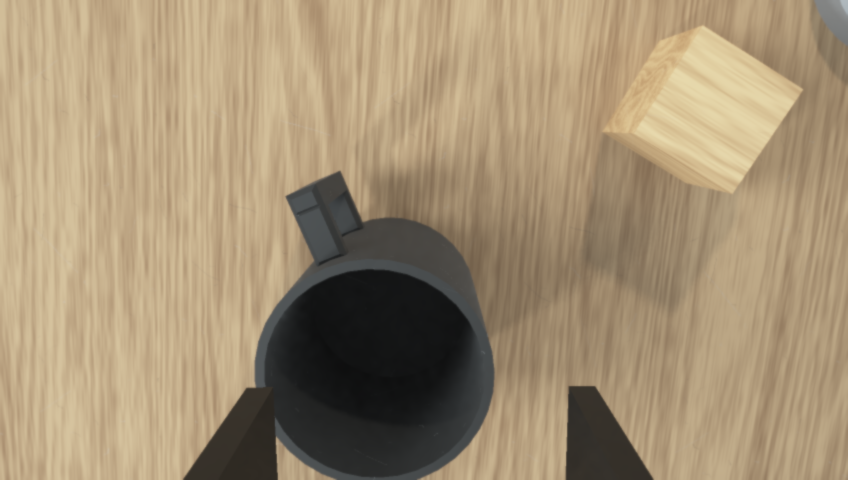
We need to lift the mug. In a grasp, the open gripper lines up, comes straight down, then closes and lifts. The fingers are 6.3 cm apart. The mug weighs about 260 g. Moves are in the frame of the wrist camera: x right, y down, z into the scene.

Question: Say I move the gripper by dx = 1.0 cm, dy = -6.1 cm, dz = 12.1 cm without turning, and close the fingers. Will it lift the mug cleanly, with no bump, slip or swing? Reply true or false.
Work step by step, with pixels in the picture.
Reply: Open fingertips: (369, 194) and (524, 193)
Their height above the table: 5.2 cm
Way in: clear.
Between the pads: nothing. They close 0.6 cm to the side of it.
Answer: false

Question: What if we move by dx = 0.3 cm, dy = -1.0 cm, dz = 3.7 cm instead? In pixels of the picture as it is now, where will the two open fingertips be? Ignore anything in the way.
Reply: (316, 358) and (545, 357)

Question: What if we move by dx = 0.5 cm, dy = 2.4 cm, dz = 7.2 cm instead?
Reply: (342, 440) and (534, 440)

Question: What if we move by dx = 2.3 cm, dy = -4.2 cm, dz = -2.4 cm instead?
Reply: (375, 244) and (726, 242)

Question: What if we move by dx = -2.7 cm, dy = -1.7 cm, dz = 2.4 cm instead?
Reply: (190, 338) and (437, 337)

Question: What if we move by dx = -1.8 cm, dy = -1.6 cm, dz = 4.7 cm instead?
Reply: (250, 329) and (466, 328)

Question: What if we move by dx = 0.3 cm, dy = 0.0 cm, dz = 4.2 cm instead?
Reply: (322, 391) and (545, 390)

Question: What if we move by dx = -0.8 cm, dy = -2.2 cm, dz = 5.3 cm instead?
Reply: (290, 309) and (500, 308)
